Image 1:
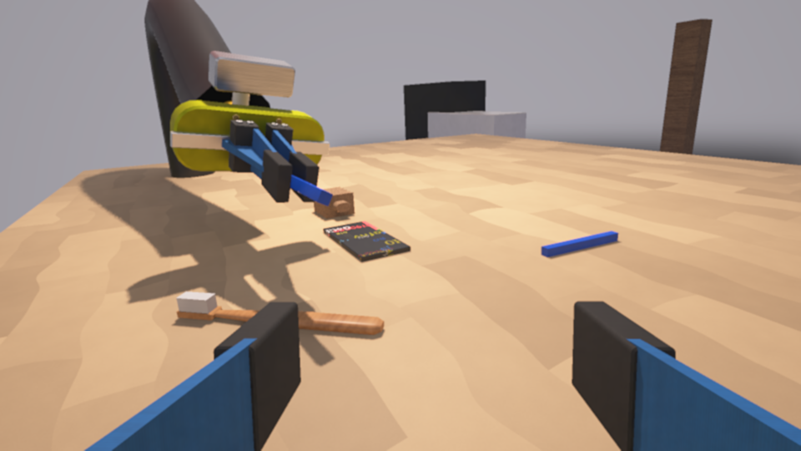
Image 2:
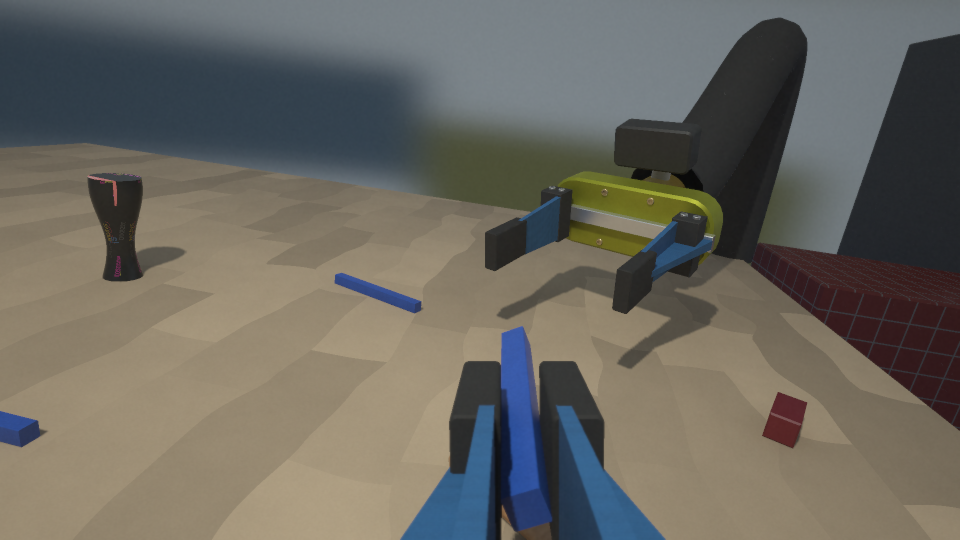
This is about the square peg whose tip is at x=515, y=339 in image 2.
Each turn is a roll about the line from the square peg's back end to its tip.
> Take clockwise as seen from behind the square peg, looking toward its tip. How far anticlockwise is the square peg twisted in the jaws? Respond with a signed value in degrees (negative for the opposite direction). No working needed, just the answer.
20
